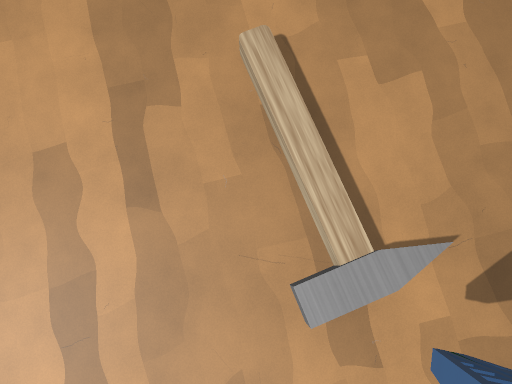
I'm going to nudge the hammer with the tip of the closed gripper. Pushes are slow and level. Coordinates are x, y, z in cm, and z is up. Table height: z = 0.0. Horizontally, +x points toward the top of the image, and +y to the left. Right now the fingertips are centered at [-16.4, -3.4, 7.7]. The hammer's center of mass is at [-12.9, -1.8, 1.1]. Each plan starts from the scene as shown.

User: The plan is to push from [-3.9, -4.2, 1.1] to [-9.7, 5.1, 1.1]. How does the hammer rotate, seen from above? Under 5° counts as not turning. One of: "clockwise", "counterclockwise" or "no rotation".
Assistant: counterclockwise

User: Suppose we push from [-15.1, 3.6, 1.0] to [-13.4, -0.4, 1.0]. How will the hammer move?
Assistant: It slides along with almost no turn.

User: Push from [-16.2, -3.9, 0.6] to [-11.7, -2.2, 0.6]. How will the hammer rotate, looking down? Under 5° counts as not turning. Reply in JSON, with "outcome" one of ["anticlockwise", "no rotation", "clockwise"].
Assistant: {"outcome": "anticlockwise"}

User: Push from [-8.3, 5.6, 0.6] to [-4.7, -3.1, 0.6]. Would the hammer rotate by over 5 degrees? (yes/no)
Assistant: yes

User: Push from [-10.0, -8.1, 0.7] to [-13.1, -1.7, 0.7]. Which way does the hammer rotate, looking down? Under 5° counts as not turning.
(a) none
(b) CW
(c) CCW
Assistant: a
